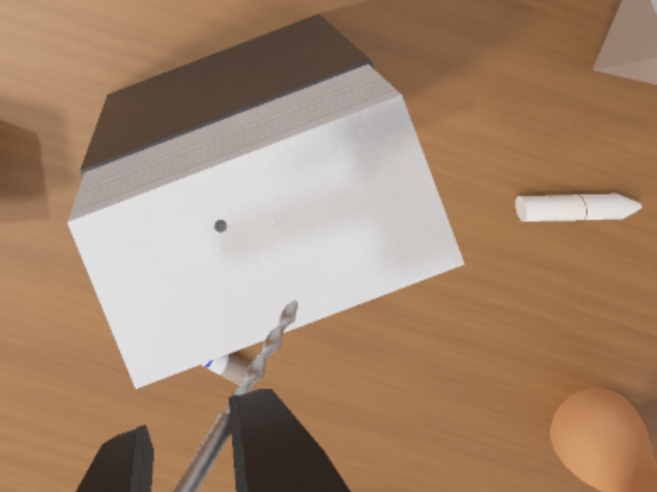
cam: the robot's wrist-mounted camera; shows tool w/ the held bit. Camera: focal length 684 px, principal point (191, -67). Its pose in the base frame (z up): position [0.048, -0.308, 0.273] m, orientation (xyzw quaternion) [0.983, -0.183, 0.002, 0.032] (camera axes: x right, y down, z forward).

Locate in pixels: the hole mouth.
(220, 226)

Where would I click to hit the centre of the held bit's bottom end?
(294, 305)

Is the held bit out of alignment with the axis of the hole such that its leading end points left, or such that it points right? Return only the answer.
right

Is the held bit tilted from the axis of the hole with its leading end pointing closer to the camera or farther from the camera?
closer

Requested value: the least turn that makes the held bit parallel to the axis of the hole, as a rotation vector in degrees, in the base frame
[4, 32, 0]

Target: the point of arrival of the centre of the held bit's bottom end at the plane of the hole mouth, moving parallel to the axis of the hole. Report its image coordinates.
(272, 223)

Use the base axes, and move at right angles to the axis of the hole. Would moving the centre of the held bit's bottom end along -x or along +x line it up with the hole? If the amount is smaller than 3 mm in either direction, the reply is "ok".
-x

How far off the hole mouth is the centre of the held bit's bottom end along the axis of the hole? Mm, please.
34 mm

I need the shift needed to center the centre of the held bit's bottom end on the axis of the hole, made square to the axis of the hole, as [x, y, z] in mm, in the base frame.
[-12.3, 4.1, 0.0]

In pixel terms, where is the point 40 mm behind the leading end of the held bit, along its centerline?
(196, 473)

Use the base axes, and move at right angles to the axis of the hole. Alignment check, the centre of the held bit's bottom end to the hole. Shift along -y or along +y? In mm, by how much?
+y, 4 mm

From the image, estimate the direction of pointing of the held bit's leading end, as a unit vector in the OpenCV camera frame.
[0.50, -0.18, 0.84]
